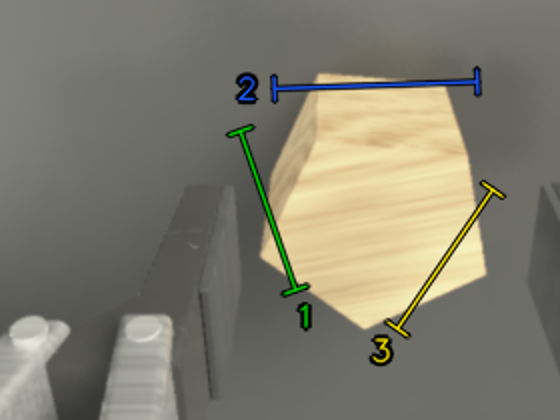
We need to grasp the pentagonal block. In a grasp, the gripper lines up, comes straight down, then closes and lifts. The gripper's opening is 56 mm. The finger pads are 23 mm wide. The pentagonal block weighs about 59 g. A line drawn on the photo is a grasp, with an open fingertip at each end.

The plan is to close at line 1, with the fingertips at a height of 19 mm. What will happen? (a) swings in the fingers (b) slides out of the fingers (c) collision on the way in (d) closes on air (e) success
b
